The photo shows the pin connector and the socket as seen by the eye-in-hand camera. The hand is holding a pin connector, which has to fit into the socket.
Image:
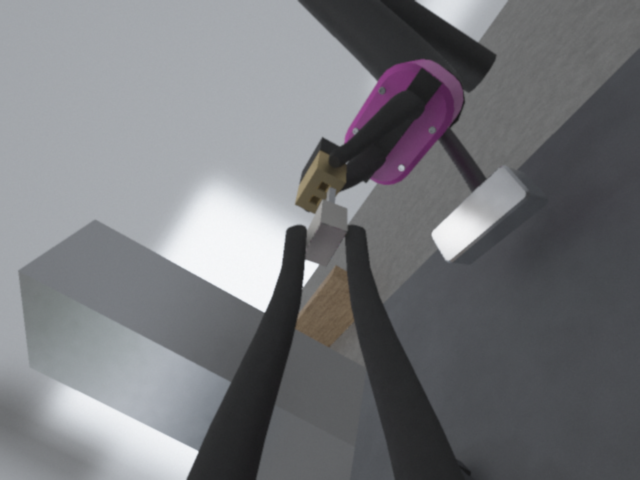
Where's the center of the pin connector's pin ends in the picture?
(327, 199)
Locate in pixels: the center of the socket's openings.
(319, 194)
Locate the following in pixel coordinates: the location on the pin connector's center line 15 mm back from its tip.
(325, 223)
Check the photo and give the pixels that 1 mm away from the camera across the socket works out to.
1.9
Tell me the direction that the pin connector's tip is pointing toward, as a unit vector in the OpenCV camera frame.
[0.06, -0.65, 0.76]
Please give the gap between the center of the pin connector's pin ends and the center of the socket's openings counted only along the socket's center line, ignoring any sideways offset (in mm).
16.7 mm
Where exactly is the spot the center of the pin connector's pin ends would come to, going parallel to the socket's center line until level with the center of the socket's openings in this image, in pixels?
(329, 175)
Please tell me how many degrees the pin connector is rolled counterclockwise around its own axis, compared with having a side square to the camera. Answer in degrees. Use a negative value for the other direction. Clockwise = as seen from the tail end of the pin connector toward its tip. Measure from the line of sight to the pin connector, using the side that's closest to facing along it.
-19
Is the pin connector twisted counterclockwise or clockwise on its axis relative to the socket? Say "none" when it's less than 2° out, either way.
Counterclockwise
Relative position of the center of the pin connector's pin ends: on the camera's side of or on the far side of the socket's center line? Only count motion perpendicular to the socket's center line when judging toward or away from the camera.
Camera's side
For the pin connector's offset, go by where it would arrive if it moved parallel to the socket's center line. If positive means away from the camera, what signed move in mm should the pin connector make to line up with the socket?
+9.9 mm
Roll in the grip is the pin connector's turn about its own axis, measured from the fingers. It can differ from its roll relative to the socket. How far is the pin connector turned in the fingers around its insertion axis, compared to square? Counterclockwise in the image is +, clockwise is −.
-23°
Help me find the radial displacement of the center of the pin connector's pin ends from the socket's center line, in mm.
10.4 mm
